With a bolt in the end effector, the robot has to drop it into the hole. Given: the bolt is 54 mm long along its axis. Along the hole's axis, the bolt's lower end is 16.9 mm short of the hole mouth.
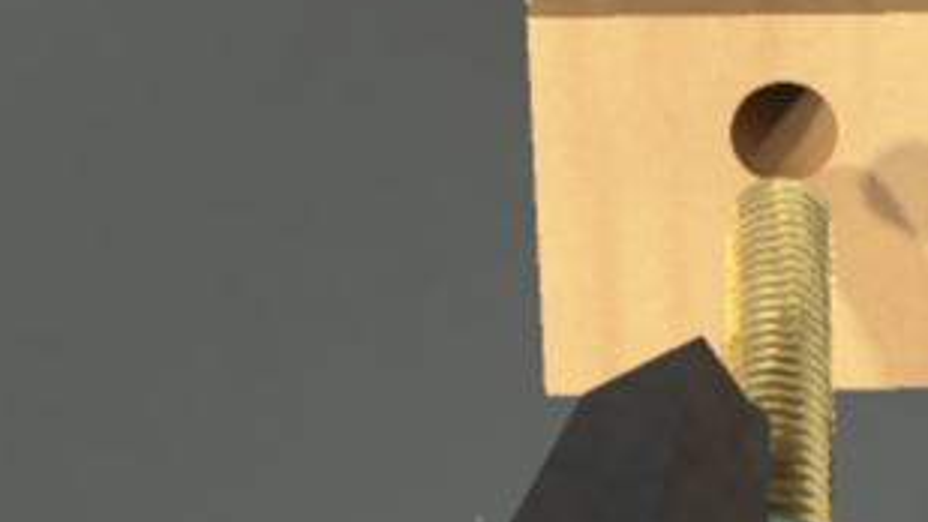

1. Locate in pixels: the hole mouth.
[784, 132]
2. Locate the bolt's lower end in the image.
[780, 219]
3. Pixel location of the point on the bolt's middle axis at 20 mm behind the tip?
[775, 364]
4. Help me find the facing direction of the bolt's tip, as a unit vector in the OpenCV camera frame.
[0.00, -0.60, 0.80]
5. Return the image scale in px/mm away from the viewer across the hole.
11.7
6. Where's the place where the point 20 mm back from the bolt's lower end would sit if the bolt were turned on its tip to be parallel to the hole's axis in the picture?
[793, 331]
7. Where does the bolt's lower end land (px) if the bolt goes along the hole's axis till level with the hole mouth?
[771, 139]
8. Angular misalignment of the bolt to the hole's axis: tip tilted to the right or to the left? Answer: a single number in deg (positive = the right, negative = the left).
4
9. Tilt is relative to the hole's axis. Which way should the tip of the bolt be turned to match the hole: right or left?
Left
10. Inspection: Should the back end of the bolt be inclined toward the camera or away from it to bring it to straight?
The back end should be inclined 7° toward the camera.
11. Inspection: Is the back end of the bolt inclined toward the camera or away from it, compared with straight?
The back end is inclined 7° away from the camera.
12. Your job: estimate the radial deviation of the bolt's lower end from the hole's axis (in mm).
1.2
